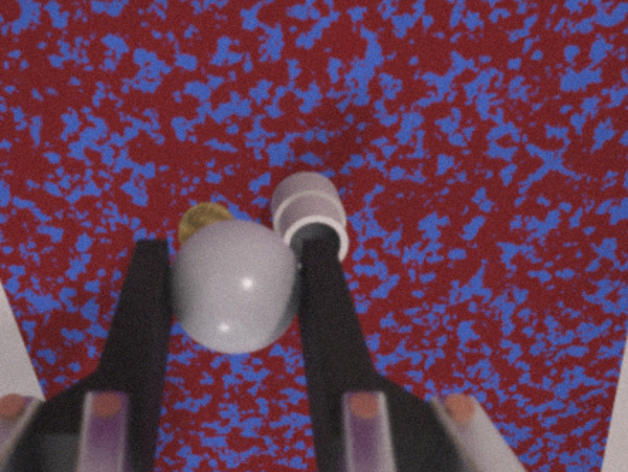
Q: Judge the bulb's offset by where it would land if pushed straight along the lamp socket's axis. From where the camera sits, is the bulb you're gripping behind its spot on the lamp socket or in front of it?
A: In front

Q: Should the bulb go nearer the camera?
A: No

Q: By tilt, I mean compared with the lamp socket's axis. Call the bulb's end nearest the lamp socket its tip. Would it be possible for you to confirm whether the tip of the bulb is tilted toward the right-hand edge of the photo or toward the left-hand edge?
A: It is tilted toward the left-hand edge.

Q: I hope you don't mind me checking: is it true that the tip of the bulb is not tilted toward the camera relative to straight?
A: Yes

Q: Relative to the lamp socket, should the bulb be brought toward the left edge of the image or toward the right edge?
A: It should be brought toward the right edge.

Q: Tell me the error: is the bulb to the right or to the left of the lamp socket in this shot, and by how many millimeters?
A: To the left, 33.2 millimeters

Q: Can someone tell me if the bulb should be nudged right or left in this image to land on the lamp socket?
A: It should be nudged right.
